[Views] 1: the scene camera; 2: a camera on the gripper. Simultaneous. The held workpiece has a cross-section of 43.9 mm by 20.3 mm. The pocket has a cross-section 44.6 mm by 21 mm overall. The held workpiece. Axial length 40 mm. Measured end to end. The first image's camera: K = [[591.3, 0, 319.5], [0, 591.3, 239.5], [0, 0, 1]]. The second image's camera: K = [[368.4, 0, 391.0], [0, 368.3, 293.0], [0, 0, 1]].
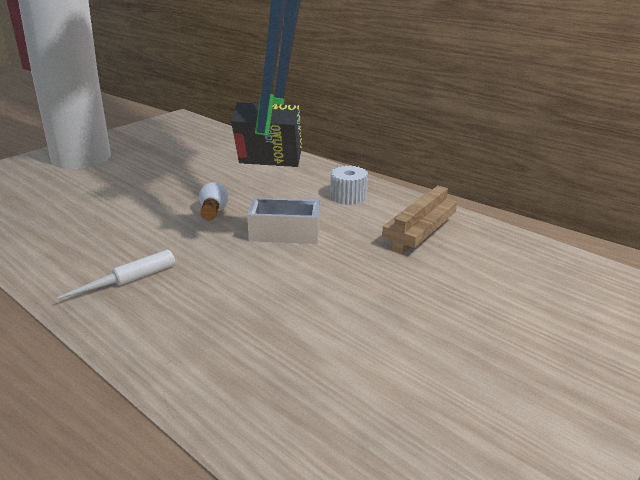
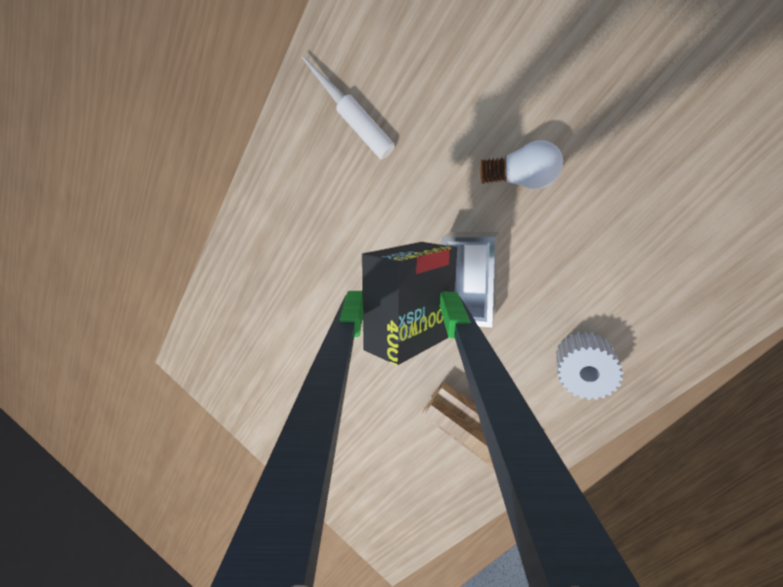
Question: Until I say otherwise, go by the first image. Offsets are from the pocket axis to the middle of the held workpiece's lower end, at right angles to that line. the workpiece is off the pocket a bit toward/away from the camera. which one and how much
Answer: toward, 5.8 mm

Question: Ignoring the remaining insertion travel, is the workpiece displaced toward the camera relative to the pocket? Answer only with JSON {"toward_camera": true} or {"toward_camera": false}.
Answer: {"toward_camera": true}

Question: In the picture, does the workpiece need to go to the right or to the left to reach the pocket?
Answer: It needs to go to the right.

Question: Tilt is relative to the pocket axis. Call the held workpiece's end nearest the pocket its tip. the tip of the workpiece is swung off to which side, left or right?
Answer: right

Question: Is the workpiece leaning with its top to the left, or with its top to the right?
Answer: Top to the left

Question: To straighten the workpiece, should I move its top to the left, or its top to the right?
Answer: Top to the right

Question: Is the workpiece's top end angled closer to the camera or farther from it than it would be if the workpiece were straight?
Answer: It's angled closer to the camera.

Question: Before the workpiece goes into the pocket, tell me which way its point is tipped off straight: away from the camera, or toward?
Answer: Away

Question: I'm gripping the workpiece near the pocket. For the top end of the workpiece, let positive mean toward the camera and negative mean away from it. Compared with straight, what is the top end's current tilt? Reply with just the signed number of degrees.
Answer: 22

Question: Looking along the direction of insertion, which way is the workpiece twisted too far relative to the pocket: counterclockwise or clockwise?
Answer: clockwise
